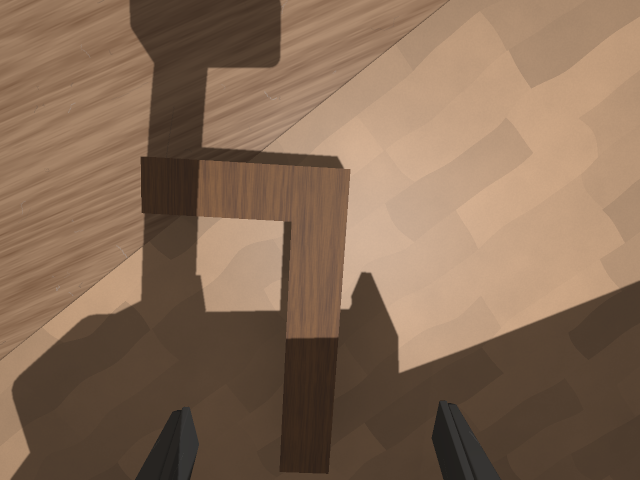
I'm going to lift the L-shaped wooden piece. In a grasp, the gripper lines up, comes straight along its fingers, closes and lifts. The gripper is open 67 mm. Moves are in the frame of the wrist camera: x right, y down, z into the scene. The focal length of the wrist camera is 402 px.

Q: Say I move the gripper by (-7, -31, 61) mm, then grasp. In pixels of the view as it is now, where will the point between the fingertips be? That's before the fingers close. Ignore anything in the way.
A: (301, 285)

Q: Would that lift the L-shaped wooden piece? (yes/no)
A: yes
